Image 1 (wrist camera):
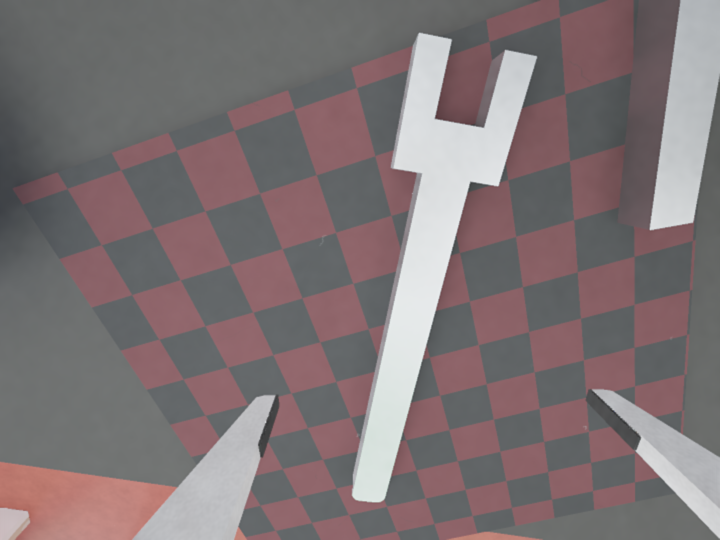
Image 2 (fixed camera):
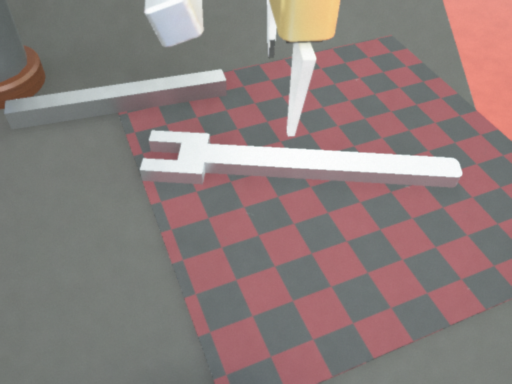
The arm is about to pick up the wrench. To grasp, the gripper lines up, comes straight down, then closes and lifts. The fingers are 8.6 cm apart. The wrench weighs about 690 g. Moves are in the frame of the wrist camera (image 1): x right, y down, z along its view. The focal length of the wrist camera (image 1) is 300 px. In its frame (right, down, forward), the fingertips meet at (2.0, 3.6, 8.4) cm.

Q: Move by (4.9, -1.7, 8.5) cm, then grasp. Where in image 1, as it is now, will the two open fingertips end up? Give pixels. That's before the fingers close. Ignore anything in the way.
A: (407, 305) and (559, 302)

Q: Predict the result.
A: A finger hits the wrench on the way in.

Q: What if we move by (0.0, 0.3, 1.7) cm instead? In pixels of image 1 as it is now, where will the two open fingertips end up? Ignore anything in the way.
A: (292, 387) and (548, 383)

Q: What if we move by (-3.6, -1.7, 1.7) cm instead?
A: (186, 326) and (442, 322)

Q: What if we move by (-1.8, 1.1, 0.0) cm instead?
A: (215, 440) and (522, 435)

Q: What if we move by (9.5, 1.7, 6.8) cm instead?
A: (503, 375) and (672, 372)

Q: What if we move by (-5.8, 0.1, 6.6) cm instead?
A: (199, 343) and (370, 340)

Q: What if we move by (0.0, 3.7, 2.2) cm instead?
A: (296, 477) and (539, 473)

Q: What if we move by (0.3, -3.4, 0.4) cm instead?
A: (294, 279) and (589, 274)
